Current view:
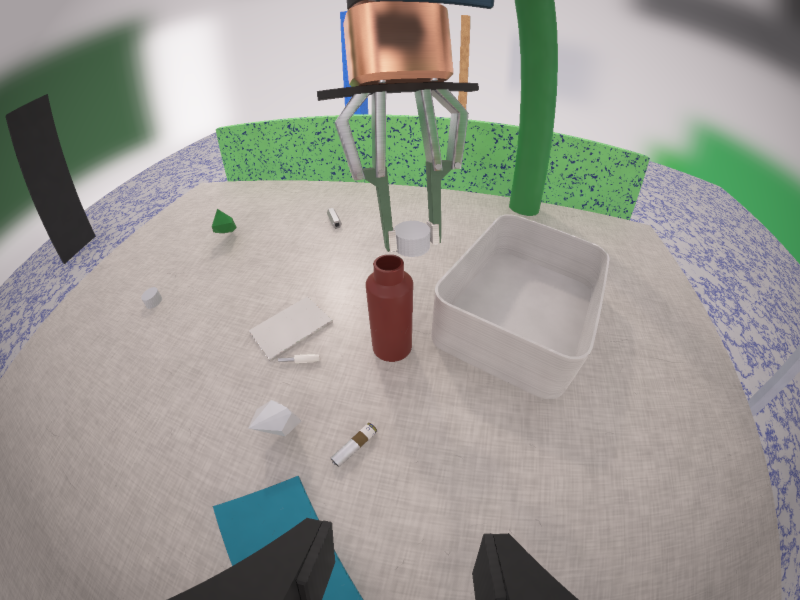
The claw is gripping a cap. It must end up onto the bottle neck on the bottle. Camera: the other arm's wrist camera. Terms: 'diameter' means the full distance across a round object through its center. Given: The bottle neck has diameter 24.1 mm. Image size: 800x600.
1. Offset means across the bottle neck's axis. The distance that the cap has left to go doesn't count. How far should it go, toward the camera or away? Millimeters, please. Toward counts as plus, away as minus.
+13.3 mm
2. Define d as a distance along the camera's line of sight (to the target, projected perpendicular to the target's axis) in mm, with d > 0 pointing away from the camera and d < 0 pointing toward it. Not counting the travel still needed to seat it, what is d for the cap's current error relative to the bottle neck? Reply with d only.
13.3
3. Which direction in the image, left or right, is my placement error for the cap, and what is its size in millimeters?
Right, 18.8 mm
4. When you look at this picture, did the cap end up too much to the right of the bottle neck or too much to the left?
right
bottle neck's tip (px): (388, 262)
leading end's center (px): (412, 246)
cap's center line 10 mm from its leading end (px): (412, 236)
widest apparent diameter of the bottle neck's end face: 30 px
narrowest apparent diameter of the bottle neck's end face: 17 px
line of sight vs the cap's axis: 55 deg
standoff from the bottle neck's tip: 6.1 mm
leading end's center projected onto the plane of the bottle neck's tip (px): (411, 252)
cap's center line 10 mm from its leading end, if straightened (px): (412, 236)
